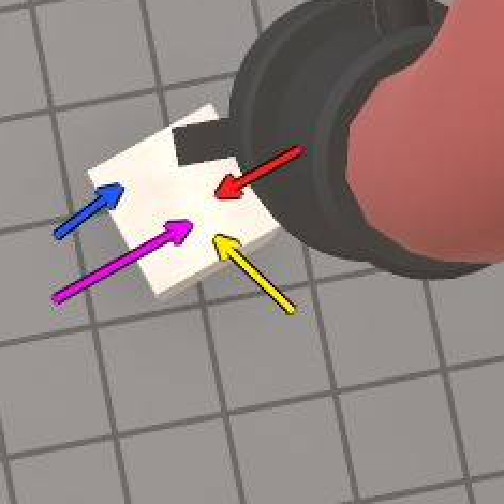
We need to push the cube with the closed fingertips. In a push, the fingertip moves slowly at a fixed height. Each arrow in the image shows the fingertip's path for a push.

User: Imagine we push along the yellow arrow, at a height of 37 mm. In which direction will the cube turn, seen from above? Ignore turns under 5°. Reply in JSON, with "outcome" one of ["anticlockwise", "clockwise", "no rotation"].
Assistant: {"outcome": "no rotation"}
